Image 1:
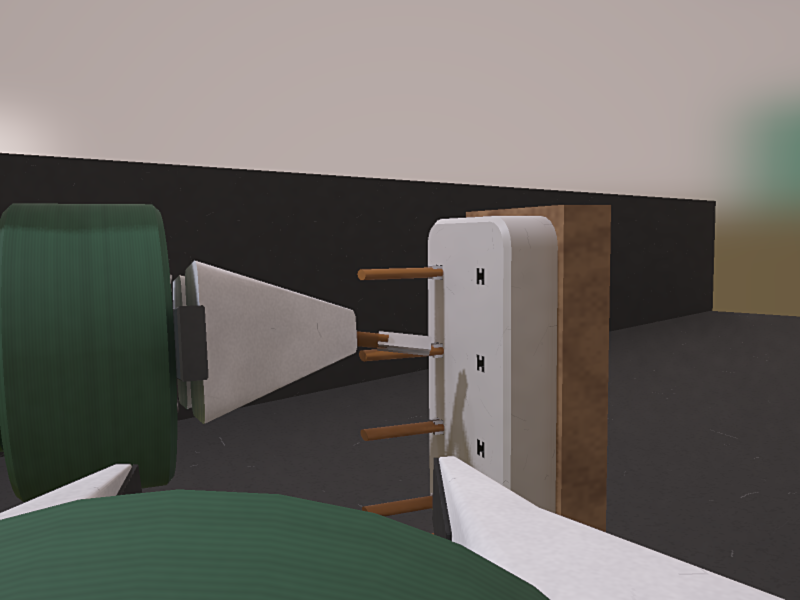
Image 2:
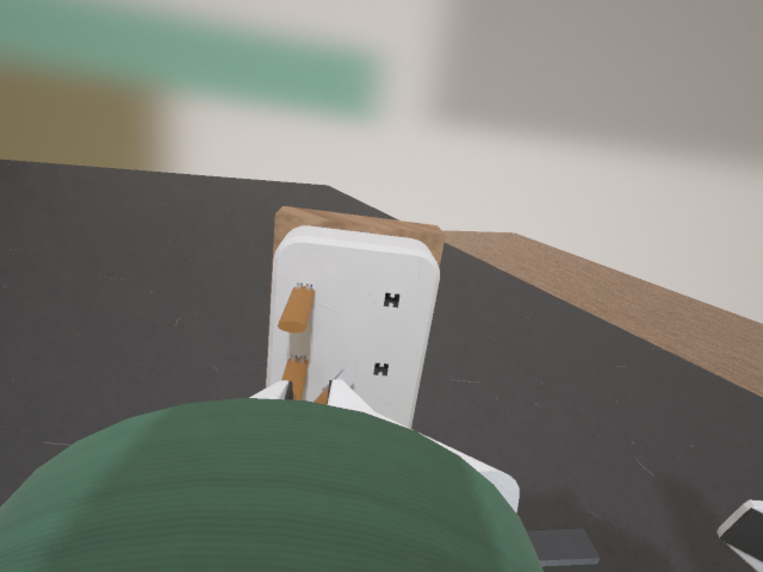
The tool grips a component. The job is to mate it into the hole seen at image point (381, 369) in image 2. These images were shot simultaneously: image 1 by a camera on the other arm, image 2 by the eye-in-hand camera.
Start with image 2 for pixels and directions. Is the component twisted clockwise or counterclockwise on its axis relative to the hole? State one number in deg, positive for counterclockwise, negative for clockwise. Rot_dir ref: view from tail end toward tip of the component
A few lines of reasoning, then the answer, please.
Across its tip, its midline runs from [346, 366] to [352, 378]
Matched to the hole, that would run from [350, 366] to [348, 379]
So it's rolled about 34° counterclockwise
Final answer: 34

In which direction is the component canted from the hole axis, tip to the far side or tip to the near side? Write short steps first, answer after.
Tip at [349, 372]
20 mm back along its center line: [326, 398]
If it were straight, that would be at [347, 410]
The difference has a component of 10.4 px to the near side
At about 3.07 px/mm, that's 10.4 / 3.07 = 3.4 mm
Its tail end leans asin(3.4 / 20) = 10° that way, so its tip points to the far side
Final answer: far side

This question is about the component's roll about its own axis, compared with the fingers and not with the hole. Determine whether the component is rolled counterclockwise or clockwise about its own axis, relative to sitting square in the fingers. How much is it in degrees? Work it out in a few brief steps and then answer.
Across its tip, its midline runs from [346, 366] to [352, 378]
Square in the fingers, that would run from [349, 366] to [349, 379]
So it's rolled about 25° counterclockwise
Final answer: 25° counterclockwise

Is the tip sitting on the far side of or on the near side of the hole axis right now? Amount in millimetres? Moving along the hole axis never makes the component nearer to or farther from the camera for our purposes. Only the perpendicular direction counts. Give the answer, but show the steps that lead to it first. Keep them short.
Image 2: tip at [349, 372], hole at [381, 369]
Image 1: tip at [430, 346], hole at [480, 363]
Let g be the gap along the axis, d the offset away from image 2's camera, and s the offset to the right in image 2
s ≈ -10.7 mm
In image 2 it looks 0.0 mm out along the axis: 0.51 g + 0.86 d + 0.06 s = 0.0
In image 1 it looks 15.0 mm out along the axis: 0.88 g + 0.02 d - 0.47 s = 15.0
Solving: g = 11.5 mm, d = -6.1 mm
Final answer: 6.1 mm to the near side

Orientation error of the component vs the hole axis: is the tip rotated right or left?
right

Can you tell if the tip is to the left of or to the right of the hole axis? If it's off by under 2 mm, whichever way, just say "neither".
left

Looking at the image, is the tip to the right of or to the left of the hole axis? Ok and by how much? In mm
10.7 mm left
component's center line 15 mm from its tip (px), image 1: [381, 341]
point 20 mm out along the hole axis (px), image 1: [419, 368]
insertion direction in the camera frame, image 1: [0.92, -0.05, 0.38]
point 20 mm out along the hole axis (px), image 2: [384, 403]
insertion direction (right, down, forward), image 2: [-0.05, -0.34, 0.94]
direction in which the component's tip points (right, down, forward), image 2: [0.24, -0.17, 0.96]
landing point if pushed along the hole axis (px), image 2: [349, 355]
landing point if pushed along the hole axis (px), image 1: [463, 343]

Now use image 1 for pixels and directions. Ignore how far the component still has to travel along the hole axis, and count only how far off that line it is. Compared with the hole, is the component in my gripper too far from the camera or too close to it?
It's too far from the camera.

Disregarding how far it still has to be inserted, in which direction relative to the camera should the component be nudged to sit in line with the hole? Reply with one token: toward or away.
toward

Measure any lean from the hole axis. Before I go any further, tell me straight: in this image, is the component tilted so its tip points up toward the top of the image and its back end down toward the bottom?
No

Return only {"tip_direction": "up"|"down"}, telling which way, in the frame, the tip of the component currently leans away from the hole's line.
{"tip_direction": "down"}
